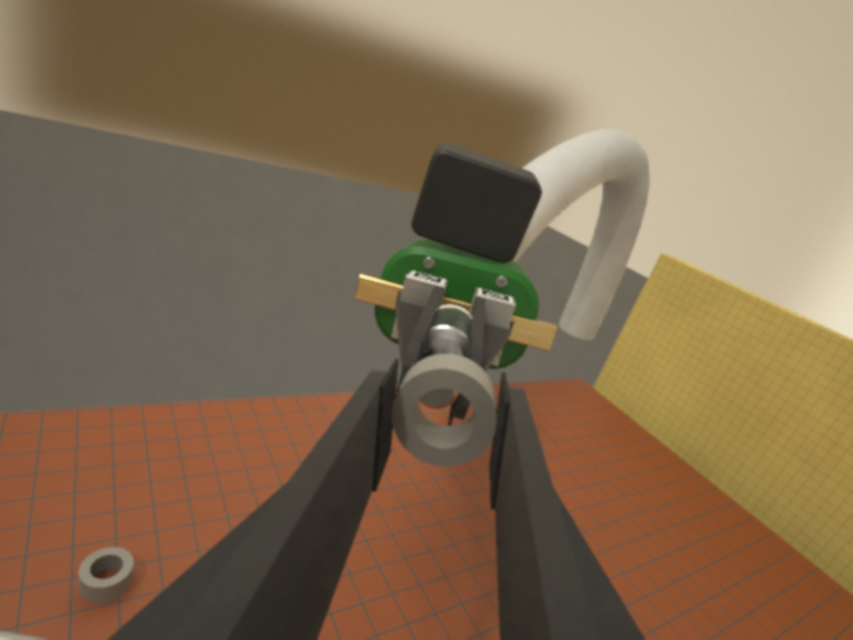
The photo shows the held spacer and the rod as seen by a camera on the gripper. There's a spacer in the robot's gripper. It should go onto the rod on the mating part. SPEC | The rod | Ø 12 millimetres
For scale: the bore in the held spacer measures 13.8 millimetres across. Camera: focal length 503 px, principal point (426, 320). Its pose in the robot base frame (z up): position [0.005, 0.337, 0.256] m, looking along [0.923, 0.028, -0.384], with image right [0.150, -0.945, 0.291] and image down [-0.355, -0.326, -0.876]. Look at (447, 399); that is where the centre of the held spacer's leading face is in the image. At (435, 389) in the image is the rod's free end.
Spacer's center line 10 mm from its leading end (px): (444, 416)
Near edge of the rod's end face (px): (439, 371)
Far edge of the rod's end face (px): (431, 405)
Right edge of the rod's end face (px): (453, 393)
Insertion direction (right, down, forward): [0.11, -0.22, 0.97]
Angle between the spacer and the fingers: 0.0°
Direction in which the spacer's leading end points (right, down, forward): [0.11, -0.22, 0.97]
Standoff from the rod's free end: 9.7 mm
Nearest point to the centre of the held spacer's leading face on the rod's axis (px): (431, 403)
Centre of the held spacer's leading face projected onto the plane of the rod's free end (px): (449, 384)
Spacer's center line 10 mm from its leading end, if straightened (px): (444, 416)
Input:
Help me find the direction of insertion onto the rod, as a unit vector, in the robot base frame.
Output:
[0.99, 0.00, -0.15]
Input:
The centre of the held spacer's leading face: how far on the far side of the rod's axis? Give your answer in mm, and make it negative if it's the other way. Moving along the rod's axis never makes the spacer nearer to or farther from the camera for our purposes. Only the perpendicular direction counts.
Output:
-1.9
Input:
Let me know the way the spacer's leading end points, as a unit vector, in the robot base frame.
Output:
[0.99, 0.00, -0.15]
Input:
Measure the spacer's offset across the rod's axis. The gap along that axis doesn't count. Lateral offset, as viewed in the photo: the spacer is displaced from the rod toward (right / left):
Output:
Right
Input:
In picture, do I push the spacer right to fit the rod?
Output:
No
